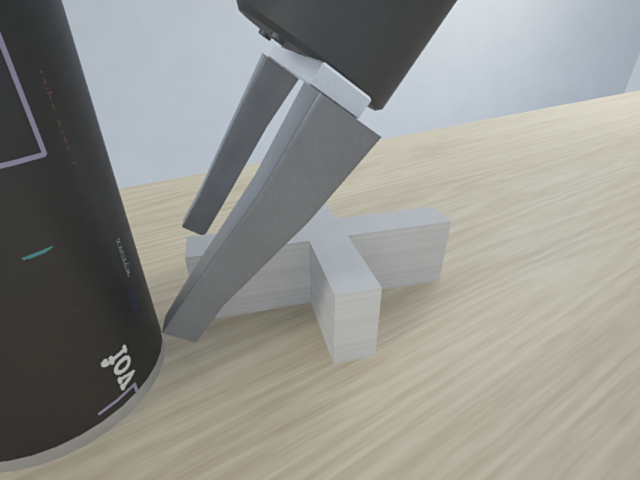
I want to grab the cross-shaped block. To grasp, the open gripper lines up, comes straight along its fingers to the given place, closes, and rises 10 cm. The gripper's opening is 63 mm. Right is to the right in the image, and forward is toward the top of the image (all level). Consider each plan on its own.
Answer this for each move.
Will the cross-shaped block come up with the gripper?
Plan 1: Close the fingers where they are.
Yes
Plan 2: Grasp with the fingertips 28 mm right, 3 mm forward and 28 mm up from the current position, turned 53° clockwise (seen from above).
No
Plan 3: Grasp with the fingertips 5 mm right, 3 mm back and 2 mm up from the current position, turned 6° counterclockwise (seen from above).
Yes
